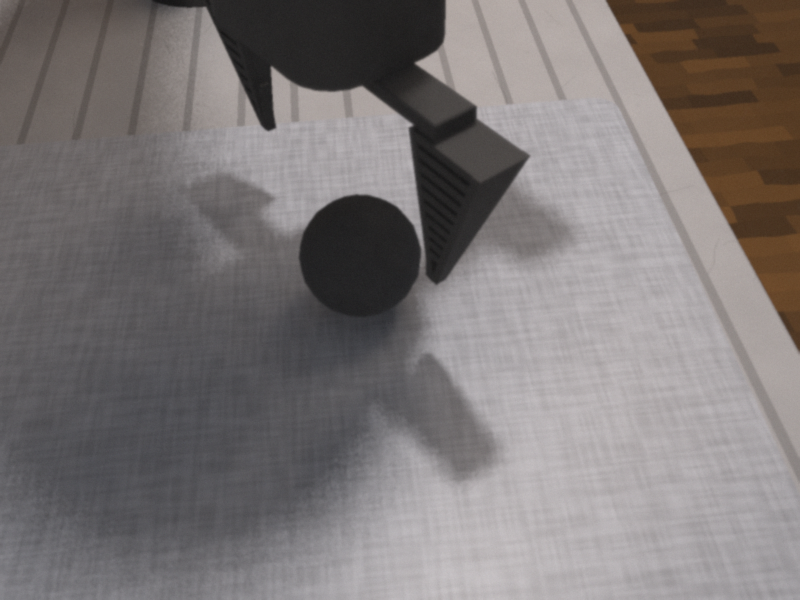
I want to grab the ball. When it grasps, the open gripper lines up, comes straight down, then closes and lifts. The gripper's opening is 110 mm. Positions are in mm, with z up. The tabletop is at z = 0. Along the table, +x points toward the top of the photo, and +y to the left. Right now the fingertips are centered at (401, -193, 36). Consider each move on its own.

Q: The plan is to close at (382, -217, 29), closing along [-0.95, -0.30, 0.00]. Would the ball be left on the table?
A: Yes.

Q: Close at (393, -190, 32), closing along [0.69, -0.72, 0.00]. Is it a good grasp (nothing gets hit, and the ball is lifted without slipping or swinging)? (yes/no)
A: no

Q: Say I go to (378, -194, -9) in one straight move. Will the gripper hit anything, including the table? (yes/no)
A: yes

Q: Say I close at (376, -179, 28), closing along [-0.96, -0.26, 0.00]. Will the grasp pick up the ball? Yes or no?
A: No

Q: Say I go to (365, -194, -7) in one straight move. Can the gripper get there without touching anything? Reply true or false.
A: false
